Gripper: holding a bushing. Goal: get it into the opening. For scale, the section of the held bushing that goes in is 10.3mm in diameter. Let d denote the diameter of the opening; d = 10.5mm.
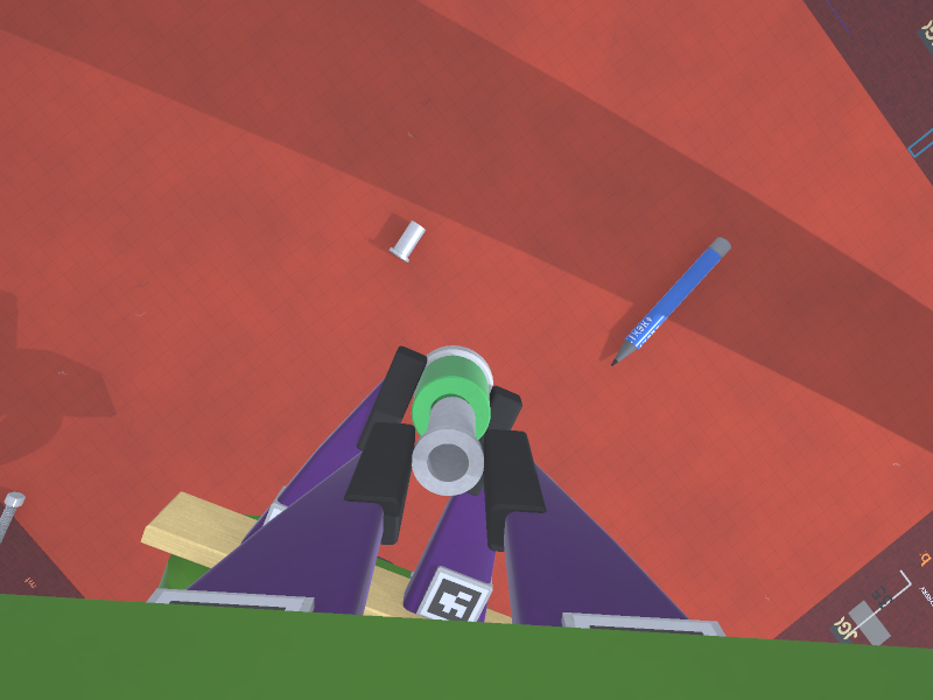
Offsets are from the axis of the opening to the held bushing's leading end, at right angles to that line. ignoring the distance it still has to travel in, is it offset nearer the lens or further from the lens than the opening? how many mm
nearer the lens, 2 mm
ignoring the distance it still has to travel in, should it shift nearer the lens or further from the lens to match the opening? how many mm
further from the lens, 2 mm
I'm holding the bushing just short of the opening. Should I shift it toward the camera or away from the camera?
I should shift it away from the camera.
